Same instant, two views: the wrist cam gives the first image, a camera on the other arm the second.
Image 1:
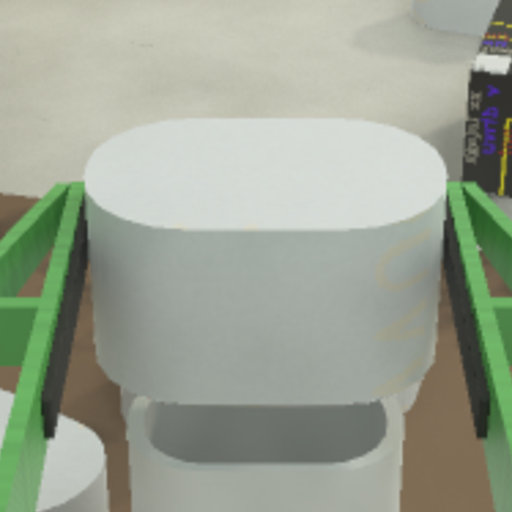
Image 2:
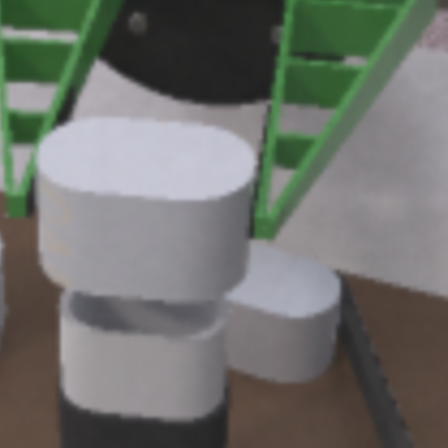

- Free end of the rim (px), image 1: (265,418)
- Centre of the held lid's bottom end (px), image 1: (265,340)
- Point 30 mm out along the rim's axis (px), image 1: (265,176)
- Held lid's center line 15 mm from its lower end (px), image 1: (265,217)
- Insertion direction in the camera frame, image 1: [0.00, 0.86, 0.50]
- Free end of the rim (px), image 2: (144,305)
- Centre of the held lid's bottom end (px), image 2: (144,258)
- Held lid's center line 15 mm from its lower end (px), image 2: (145,184)
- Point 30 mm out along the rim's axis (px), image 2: (145,160)
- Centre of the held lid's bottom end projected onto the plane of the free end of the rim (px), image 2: (144,305)
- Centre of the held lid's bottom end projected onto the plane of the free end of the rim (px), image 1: (265,418)
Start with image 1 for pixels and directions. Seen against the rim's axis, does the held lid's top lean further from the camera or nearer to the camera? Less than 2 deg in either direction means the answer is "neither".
neither
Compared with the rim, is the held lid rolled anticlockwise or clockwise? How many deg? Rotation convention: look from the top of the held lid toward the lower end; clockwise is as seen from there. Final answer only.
0 deg
